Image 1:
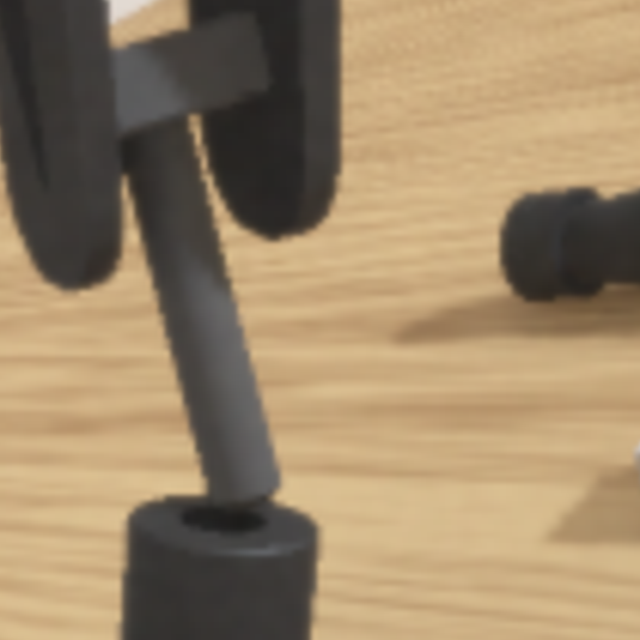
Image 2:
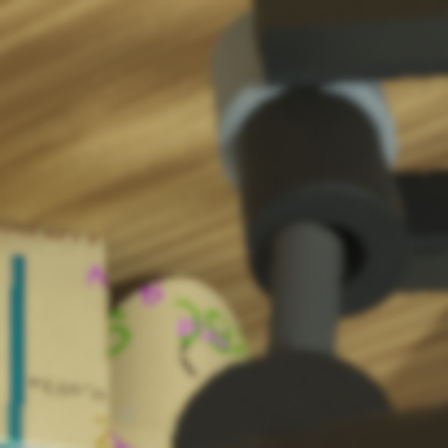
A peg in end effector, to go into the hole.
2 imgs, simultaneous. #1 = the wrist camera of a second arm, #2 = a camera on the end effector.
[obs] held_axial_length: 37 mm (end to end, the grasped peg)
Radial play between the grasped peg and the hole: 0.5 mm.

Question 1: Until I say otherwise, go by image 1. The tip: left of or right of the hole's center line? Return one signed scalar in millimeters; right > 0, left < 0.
2
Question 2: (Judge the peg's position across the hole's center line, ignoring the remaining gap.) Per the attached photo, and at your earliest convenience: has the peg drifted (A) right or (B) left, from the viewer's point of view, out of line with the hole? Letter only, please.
A
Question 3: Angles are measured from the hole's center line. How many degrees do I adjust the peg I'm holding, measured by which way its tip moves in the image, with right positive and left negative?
-17.6°
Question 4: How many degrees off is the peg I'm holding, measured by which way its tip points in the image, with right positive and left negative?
17.6°
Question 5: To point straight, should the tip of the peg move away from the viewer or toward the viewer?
away
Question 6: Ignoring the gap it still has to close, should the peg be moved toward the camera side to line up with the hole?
Yes
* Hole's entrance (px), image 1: (222, 519)
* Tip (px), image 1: (248, 502)
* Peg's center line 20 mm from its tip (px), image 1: (185, 258)
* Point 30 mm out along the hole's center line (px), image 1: (252, 131)
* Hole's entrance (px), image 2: (328, 255)
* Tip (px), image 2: (308, 238)
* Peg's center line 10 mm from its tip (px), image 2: (302, 328)
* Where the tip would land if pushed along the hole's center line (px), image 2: (307, 233)
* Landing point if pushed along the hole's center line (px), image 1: (247, 512)
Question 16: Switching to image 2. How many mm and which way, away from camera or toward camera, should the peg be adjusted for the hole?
3 mm away from the camera.
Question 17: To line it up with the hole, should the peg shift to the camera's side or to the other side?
the other side
